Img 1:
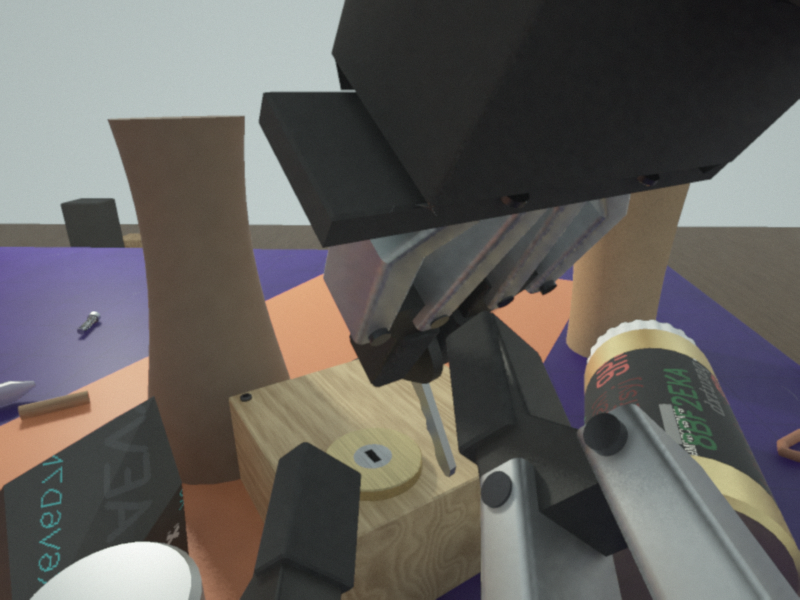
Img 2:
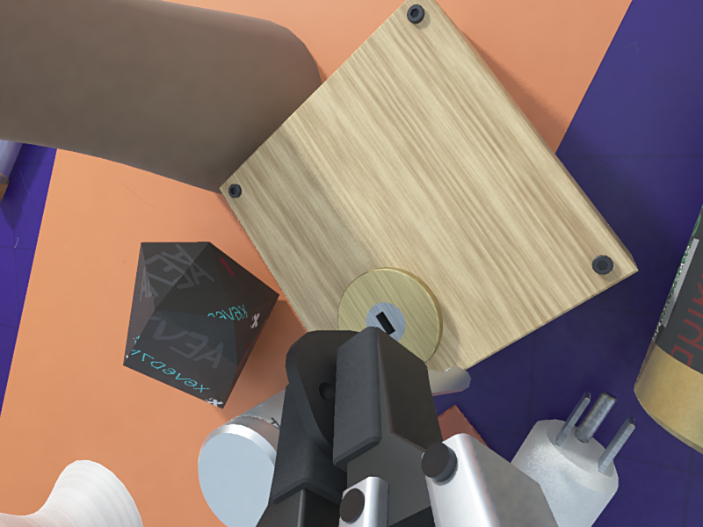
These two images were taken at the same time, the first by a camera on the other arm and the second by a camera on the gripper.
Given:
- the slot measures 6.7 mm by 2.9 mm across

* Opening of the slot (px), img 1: (372, 456)
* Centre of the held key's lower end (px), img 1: (450, 474)
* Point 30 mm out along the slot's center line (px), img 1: (369, 372)
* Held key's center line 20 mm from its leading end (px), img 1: (429, 412)
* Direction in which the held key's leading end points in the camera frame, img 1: [0.31, 0.94, 0.14]
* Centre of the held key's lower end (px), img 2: (466, 377)
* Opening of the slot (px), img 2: (385, 323)
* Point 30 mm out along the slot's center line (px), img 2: (335, 350)
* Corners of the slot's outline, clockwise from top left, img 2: (375, 316), (382, 310), (395, 330), (388, 335)
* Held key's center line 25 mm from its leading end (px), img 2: (407, 384)
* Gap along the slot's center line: 3.0 mm
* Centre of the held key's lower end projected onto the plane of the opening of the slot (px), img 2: (468, 373)
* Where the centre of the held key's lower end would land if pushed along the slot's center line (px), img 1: (449, 482)
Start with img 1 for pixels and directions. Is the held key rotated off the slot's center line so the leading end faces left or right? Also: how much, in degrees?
17.2 degrees right
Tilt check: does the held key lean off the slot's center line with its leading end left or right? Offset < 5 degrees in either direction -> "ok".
Right
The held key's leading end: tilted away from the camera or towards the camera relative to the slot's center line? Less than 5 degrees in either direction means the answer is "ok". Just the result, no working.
Towards
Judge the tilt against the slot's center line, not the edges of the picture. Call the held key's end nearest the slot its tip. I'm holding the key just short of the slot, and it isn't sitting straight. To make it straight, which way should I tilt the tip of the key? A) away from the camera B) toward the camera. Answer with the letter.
A
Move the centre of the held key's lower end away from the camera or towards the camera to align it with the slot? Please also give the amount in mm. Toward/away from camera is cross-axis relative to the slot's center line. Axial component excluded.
12.7 mm away
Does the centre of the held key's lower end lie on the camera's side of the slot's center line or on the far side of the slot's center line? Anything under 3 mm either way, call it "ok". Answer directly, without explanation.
Camera's side
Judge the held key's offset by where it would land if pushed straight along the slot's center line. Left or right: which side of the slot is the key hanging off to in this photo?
right
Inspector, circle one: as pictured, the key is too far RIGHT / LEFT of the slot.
Right
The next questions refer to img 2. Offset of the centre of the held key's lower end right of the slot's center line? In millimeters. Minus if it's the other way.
+24.2
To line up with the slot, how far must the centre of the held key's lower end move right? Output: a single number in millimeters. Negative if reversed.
-24.2
